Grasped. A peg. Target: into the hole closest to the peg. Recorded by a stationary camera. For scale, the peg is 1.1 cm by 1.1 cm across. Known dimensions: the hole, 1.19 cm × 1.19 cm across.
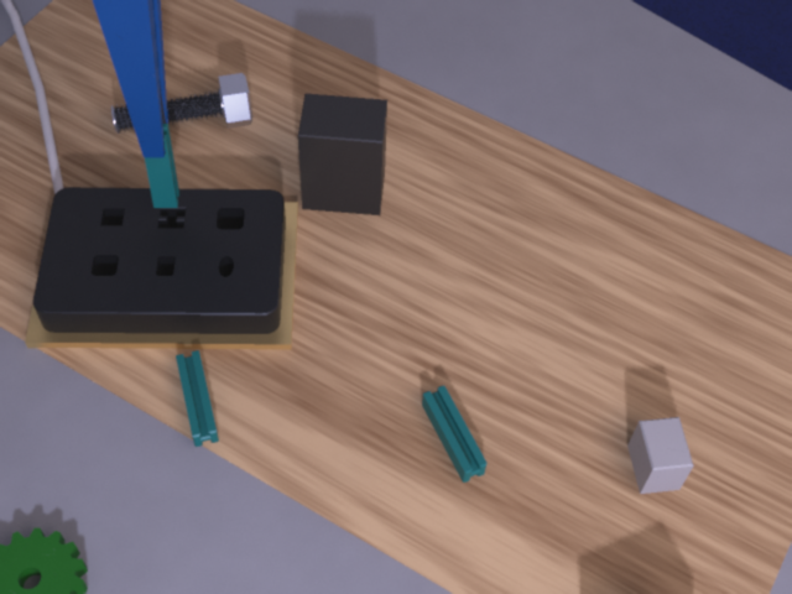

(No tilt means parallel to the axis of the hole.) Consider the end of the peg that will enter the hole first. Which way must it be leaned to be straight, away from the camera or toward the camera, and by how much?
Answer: Away from the camera, 6.8°
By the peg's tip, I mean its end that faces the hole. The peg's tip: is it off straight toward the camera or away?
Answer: Toward, by 6.8°.
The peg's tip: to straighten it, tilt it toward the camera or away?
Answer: Away, by 6.8°.
